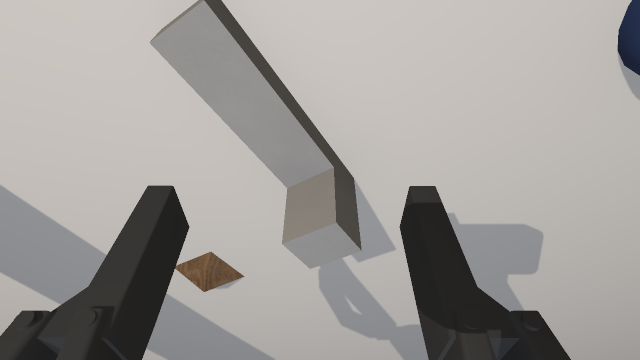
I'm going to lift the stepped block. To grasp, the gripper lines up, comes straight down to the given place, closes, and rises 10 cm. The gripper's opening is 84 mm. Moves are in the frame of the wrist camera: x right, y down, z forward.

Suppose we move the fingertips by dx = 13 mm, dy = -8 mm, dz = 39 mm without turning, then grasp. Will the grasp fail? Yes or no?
Yes

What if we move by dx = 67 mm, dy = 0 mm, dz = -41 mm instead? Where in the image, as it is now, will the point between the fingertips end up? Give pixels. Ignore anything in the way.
(535, 220)

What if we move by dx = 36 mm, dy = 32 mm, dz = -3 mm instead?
(390, 294)

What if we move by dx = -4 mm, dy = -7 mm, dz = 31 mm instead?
(289, 188)

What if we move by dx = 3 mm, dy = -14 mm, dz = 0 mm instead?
(301, 171)
